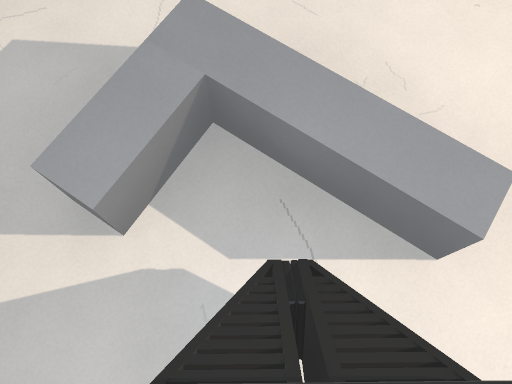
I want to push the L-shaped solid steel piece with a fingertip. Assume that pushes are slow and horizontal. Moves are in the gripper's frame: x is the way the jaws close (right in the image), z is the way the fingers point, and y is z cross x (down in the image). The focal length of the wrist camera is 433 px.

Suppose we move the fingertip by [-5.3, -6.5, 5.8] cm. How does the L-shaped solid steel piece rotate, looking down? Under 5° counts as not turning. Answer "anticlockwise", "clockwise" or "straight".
clockwise

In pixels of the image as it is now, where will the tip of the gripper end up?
[114, 11]

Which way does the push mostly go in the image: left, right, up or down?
up

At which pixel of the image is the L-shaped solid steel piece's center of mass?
[259, 131]

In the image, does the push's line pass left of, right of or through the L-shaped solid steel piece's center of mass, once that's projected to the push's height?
Left of it
